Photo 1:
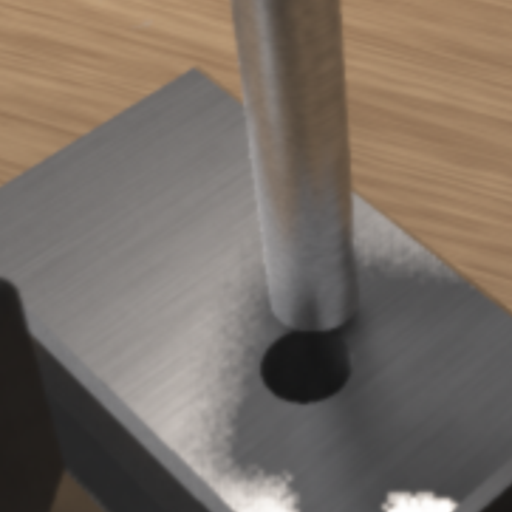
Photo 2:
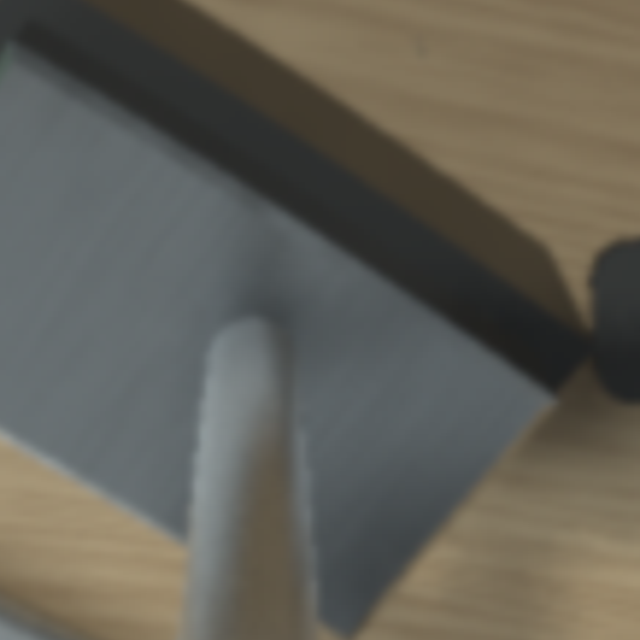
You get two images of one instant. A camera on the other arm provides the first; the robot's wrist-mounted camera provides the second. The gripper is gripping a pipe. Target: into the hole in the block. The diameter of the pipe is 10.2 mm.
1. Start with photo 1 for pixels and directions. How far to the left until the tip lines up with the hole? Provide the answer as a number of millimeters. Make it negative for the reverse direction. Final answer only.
2.2
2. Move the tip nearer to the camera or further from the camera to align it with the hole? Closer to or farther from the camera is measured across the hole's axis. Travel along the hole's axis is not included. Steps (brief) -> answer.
Photo 1: tip at (315, 299), hole at (306, 365)
Photo 2: tip at (253, 361), hole at (263, 428)
Let g be the gap along the axis, d the offset away from photo 1's camera, and s the offset to the right in photo 1
s ≈ 2.2 mm
In photo 1 it looks 7.3 mm out along the axis: 0.59 g + 0.81 d - 0.01 s = 7.3
In photo 2 it looks -7.8 mm out along the axis: 0.38 g - 0.85 d - 0.36 s = -7.8
Solving: g = 0.7 mm, d = 8.5 mm
Answer: Nearer
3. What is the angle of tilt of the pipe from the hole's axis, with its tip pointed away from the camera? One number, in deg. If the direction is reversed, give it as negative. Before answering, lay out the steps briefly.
Tip at (315, 299)
30 mm back along its center line: (293, 84)
If it were straight, that would be at (283, 105)
The difference has a component of 20.8 px further from the camera
At about 7.16 px/mm, that's 20.8 / 7.16 = 2.9 mm
Its tail end leans asin(2.9 / 30) = 6° that way, so its tip points nearer to the camera
Answer: -6
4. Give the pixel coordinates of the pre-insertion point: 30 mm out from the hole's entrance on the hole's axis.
(271, 178)
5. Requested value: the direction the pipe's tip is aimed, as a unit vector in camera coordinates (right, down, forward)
[-0.02, 0.65, 0.76]
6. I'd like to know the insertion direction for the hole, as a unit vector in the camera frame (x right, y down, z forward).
[0.01, 0.56, 0.83]
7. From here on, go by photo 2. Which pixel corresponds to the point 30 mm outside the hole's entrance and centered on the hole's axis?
(262, 541)
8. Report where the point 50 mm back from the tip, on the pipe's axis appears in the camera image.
(250, 500)
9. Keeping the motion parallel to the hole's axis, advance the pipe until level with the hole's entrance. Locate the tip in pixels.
(253, 358)
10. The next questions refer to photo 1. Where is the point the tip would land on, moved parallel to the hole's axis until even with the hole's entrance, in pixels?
(315, 303)
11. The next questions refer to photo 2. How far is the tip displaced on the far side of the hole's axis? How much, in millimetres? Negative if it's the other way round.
-8.8
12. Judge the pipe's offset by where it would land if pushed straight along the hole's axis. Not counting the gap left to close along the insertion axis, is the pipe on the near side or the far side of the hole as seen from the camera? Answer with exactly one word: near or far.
near
